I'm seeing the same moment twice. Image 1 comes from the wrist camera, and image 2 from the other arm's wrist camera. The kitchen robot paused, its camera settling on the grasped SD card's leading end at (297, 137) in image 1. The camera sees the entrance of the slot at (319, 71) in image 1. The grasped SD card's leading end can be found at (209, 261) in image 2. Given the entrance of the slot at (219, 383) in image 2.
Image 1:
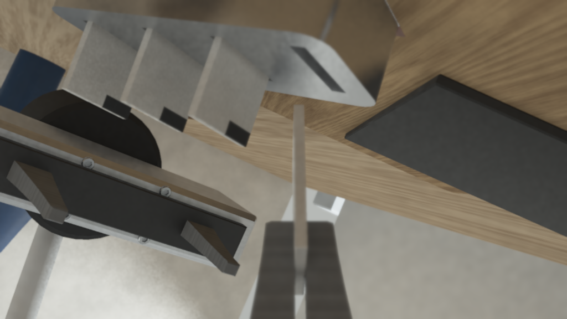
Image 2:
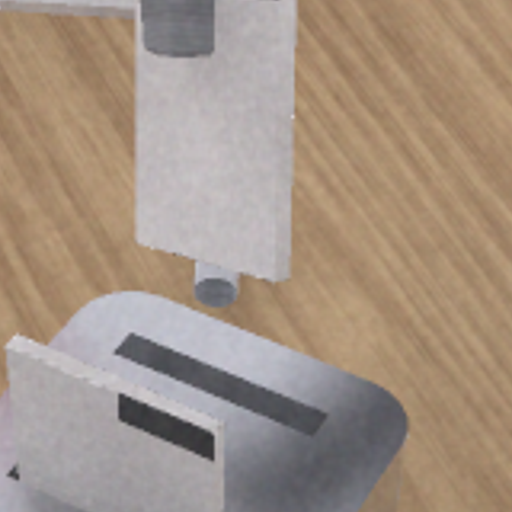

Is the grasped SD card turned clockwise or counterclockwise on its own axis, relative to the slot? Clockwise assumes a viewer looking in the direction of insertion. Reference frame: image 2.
Clockwise

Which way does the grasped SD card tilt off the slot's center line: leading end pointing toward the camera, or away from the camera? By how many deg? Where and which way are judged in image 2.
30° toward

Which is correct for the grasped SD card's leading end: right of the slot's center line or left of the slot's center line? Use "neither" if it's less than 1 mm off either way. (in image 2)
Left

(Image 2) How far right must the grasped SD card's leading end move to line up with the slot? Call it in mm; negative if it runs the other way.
1

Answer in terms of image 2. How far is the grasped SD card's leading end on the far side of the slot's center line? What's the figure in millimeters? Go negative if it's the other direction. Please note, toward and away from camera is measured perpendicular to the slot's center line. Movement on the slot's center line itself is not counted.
2

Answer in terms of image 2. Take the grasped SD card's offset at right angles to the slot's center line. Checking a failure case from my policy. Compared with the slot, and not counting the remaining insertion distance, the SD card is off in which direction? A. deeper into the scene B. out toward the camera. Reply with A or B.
A
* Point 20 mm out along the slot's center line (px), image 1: (293, 152)
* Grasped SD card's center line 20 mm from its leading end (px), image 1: (298, 218)
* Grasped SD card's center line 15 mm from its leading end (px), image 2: (211, 120)
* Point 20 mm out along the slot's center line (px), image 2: (221, 250)
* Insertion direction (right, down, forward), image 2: [-0.02, 0.69, 0.73]
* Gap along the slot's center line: 17 mm
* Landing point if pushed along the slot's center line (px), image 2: (208, 372)
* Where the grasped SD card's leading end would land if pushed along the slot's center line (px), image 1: (320, 68)

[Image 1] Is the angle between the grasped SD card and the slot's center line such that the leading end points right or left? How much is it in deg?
15° left

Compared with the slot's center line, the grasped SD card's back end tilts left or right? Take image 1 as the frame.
Right
